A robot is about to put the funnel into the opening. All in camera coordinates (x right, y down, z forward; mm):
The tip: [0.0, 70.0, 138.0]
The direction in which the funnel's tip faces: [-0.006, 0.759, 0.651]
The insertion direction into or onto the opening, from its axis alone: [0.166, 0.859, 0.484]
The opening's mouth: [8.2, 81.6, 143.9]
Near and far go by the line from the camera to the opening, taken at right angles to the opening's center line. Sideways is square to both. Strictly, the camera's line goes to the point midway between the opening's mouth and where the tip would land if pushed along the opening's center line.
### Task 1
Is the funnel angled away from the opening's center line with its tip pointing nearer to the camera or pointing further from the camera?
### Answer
further
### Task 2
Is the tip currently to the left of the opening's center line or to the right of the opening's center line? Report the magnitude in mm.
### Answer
left, 6 mm
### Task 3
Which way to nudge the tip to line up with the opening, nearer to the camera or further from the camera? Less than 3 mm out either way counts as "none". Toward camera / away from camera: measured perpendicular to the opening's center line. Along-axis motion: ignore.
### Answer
none
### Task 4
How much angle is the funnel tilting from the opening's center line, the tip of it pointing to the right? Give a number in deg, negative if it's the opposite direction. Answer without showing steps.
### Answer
-7
